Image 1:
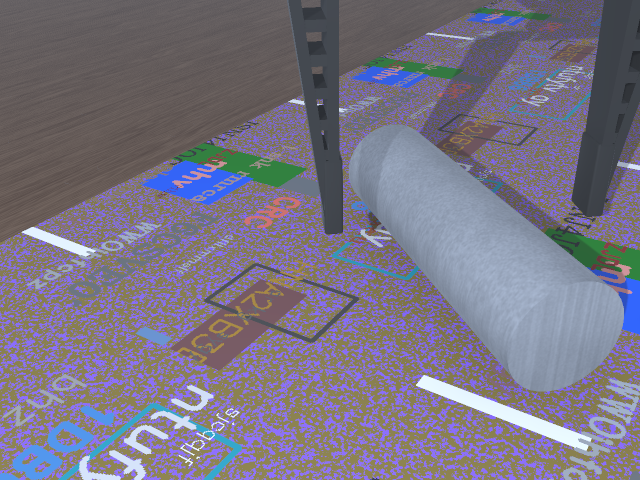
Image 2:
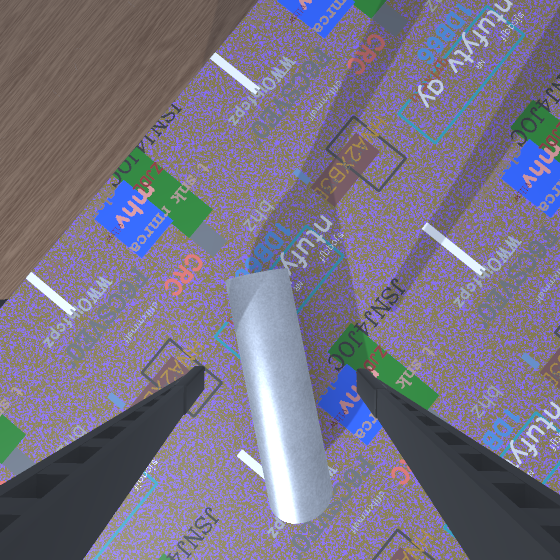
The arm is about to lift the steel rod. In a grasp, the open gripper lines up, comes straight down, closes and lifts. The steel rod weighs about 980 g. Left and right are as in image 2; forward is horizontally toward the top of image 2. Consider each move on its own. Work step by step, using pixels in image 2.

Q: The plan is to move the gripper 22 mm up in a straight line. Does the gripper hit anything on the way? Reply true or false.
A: Path of the gripper's tip: [280, 379] to [280, 397]
Height above the table: 23 mm to 45 mm
Nothing is in the way.
Answer: false

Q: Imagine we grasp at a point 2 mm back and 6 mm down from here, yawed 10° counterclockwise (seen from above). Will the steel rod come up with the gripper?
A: Open fingertips: [209, 390] and [352, 367]
Their height above the table: 16 mm
Way in: clear.
The fingers overlap it by 20 mm from their tips.
Width at the pads: 36 mm
Once gripped, the pads press on it head-on.
Weight: about 980 g
Center of mass: [278, 382], 1 mm horizontally from the middle of where it's gripped
The pads can hold that.
Answer: Yes
